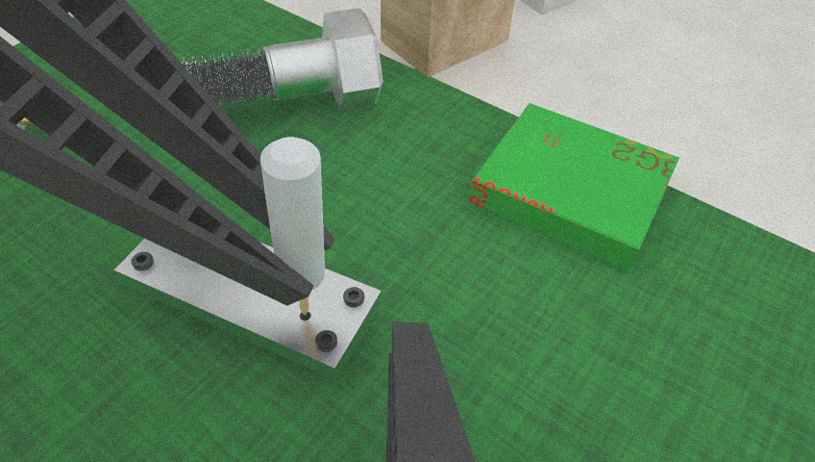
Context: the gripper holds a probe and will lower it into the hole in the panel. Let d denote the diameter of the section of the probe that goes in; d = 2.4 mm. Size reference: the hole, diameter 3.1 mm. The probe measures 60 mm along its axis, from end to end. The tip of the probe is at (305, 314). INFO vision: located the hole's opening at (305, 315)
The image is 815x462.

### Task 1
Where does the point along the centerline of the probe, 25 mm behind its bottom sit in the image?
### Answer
(299, 259)
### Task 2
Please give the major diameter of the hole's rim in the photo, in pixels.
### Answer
12
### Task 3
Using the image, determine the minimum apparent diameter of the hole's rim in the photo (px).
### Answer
10
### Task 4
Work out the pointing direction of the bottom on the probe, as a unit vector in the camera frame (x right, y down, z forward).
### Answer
[-0.08, 0.61, 0.79]
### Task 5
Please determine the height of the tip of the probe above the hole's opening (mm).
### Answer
1.2
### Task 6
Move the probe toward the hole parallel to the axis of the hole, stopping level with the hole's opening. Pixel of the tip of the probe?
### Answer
(305, 317)
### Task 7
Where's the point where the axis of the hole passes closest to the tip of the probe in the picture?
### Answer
(304, 313)
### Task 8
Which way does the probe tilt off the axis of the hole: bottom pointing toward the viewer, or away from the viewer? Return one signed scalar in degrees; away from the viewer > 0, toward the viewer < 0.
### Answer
2.8
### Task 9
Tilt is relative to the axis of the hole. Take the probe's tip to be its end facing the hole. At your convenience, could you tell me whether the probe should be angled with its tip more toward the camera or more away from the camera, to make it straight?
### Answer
Toward
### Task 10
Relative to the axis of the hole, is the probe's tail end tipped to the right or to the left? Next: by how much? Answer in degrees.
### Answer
2.7° right
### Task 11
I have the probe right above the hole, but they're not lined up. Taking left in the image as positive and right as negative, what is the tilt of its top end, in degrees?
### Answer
-2.7°
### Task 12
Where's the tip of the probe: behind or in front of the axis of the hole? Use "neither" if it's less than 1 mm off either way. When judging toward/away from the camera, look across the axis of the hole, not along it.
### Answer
neither
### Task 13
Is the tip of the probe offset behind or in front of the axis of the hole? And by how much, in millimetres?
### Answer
0.5 mm in front
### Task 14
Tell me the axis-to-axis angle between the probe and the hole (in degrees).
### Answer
3.9
